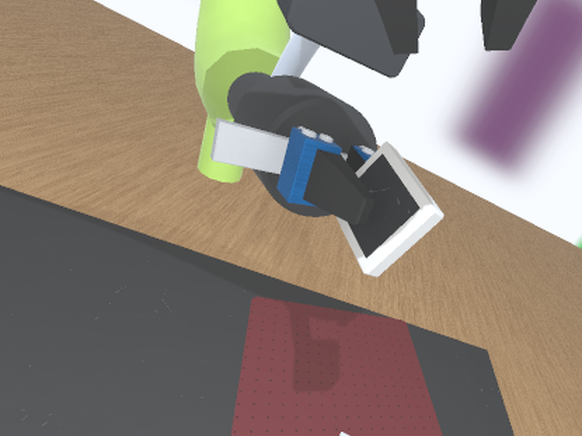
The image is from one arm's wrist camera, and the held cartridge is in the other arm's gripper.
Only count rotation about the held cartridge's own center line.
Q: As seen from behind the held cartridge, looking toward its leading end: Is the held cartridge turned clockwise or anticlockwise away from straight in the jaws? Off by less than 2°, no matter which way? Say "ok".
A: anticlockwise
